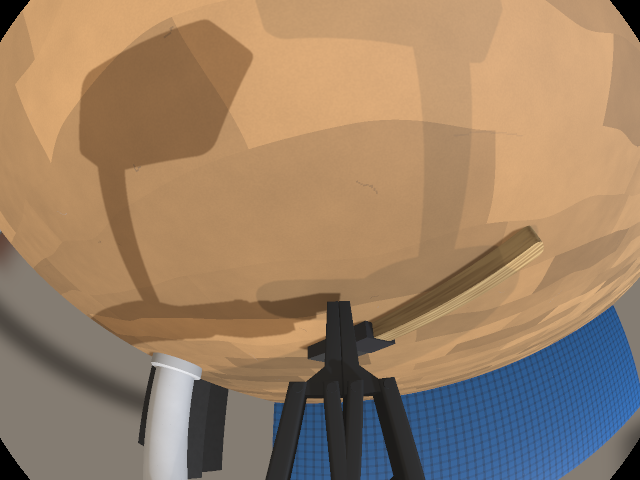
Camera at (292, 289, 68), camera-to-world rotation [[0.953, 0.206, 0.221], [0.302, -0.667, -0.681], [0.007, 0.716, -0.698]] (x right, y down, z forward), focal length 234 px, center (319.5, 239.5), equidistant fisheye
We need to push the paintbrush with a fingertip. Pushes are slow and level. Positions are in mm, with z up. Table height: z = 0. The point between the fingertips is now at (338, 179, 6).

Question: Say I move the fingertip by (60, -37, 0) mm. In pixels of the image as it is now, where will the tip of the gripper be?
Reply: (391, 337)

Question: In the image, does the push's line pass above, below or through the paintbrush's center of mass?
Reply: Below it

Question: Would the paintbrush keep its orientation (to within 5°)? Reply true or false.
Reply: false

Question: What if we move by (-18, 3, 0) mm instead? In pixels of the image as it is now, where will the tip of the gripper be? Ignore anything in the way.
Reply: (308, 302)

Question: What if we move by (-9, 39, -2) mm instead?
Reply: (350, 263)

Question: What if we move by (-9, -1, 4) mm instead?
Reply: (323, 313)
